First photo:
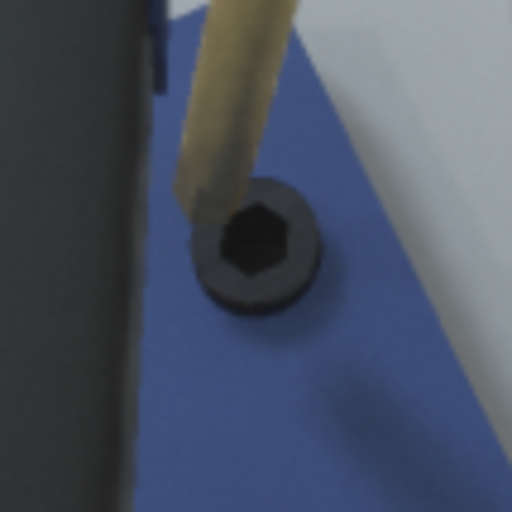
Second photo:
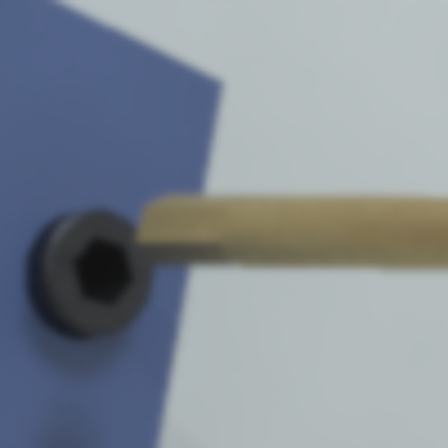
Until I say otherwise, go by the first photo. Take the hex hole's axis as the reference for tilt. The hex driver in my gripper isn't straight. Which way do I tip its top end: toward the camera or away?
Away from the camera.
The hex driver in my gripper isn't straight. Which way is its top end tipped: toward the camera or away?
Toward the camera.
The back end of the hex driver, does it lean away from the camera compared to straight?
No
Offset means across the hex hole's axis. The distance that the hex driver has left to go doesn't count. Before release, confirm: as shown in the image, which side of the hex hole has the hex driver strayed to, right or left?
Left
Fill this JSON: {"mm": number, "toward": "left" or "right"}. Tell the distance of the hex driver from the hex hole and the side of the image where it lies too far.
{"mm": 3.6, "toward": "left"}
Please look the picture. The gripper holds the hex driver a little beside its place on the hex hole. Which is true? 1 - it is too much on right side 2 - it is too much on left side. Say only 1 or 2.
2
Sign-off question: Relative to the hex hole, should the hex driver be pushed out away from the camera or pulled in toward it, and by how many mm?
In toward the camera, 1.7 mm
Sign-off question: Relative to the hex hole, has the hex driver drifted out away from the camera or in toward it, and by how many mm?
Out away from the camera, 1.7 mm
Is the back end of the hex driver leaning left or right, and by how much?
Right, 11°
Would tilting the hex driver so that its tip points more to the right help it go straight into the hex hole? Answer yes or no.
yes
